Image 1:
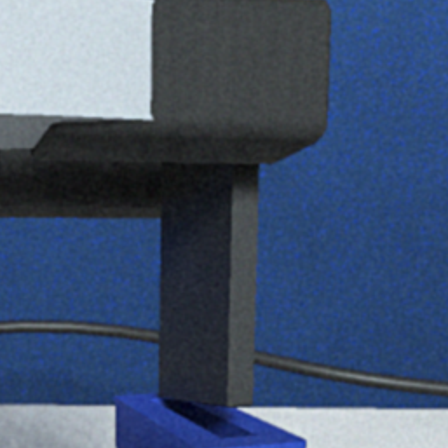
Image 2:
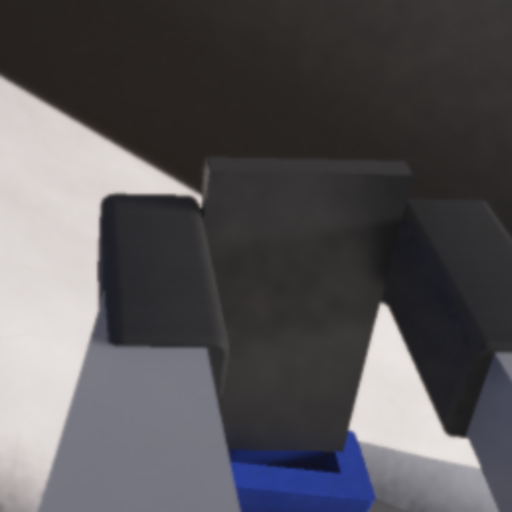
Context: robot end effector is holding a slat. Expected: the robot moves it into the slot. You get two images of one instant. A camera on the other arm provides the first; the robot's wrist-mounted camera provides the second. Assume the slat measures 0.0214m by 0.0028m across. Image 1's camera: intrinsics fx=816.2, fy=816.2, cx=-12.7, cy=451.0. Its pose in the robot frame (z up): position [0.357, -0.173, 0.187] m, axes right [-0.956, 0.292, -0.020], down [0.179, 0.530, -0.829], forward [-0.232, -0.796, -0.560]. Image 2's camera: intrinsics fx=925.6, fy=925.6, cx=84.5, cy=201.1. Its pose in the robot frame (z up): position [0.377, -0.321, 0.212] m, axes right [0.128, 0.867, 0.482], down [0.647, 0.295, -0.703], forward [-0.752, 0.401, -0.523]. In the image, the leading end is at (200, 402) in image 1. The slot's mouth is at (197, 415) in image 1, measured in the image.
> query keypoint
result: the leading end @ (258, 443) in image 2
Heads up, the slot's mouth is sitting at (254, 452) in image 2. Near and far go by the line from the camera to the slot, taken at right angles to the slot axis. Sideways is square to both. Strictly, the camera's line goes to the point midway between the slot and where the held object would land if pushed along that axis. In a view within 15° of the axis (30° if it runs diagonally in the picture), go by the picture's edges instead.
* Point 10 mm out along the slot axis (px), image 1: (199, 329)
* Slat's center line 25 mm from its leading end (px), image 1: (204, 181)
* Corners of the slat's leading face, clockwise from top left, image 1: (158, 398), (178, 397), (252, 407), (227, 407)
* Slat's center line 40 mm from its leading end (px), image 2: (306, 177)
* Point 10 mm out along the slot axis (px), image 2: (276, 400)
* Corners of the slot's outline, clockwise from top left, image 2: (168, 431), (334, 449), (341, 473), (170, 455)
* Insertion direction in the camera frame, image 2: [-0.16, 0.80, 0.57]
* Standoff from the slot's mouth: 1.6 mm
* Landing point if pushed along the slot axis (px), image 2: (255, 451)
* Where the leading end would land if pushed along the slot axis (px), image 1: (200, 415)
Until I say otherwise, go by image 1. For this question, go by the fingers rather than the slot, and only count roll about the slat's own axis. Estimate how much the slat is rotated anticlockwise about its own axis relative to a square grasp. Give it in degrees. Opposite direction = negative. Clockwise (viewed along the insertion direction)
0
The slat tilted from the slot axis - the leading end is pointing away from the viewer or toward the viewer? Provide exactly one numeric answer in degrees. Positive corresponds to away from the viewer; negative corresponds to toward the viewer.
-8
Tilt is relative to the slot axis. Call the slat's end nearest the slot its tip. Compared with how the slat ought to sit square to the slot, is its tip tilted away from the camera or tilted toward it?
Toward it
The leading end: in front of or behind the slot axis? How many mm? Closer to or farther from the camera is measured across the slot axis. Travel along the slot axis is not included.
0.0 mm
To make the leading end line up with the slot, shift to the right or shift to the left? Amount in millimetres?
Left, 0.3 mm
